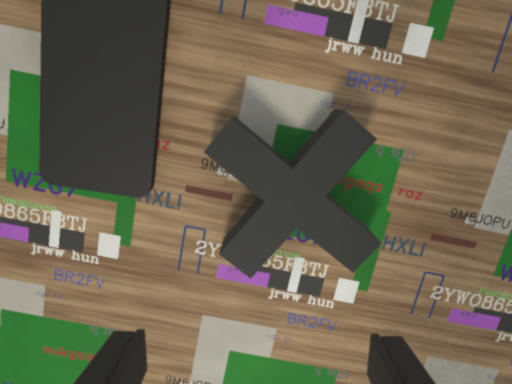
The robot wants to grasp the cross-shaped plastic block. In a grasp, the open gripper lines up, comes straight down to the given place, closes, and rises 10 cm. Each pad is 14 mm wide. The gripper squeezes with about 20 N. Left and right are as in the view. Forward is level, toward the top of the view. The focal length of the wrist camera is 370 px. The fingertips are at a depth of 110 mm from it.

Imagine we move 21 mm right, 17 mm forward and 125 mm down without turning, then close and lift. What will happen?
It's held firmly, and lifts cleanly.

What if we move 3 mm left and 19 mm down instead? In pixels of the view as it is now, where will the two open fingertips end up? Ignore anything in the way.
[154, 312] and [343, 316]
